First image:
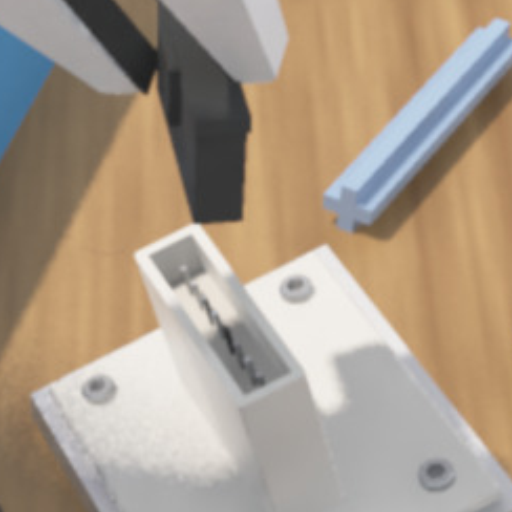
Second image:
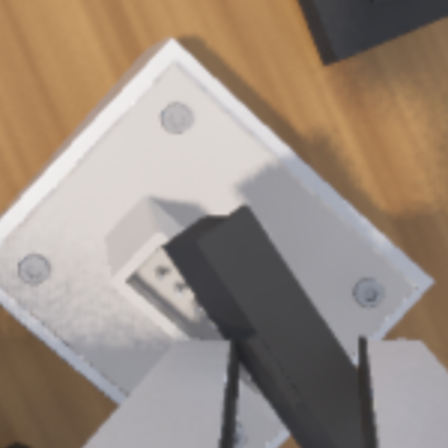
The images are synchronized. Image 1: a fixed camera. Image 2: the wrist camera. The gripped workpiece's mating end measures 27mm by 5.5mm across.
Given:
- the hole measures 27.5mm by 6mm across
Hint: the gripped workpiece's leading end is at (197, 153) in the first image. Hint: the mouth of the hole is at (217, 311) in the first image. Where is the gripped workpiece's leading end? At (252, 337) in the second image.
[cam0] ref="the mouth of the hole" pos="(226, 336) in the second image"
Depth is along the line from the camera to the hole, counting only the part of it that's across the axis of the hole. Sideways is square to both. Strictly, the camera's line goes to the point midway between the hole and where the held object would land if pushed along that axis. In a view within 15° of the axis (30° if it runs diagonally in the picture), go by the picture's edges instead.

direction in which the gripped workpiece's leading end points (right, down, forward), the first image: [0.02, 0.80, 0.60]
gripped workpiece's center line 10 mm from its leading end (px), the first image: (200, 80)
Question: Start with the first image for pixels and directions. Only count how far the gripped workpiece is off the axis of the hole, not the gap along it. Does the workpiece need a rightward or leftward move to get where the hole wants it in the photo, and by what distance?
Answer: Leftward, 3.6 mm
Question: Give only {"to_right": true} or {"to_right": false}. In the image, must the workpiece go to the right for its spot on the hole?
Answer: {"to_right": false}
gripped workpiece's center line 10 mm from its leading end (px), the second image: (288, 344)
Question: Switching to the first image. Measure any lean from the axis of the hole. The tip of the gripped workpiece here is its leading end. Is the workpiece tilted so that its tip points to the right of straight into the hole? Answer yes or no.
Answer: no
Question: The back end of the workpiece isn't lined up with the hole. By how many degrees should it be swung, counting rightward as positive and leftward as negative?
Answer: -16°
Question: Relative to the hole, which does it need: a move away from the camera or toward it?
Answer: toward
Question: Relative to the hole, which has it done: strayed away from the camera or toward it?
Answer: away
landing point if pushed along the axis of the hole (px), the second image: (226, 287)
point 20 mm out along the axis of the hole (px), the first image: (176, 191)
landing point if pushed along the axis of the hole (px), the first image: (236, 273)
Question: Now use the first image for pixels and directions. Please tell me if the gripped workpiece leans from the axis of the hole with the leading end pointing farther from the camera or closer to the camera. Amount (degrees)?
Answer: closer, 4°
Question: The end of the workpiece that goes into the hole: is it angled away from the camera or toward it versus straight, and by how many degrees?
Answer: Toward the camera, 4°
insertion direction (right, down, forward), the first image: [0.28, 0.70, 0.66]
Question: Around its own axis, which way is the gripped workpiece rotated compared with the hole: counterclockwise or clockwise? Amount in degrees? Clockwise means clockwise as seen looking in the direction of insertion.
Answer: clockwise, 15°
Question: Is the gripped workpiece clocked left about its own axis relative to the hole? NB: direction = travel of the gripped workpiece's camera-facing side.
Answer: yes
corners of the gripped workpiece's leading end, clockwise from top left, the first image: (155, 88), (202, 85), (243, 223), (193, 227)
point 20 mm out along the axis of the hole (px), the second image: (252, 393)
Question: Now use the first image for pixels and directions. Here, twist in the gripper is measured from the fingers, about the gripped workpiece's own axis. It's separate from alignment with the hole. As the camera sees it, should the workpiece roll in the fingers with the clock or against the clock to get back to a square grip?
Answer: with the clock
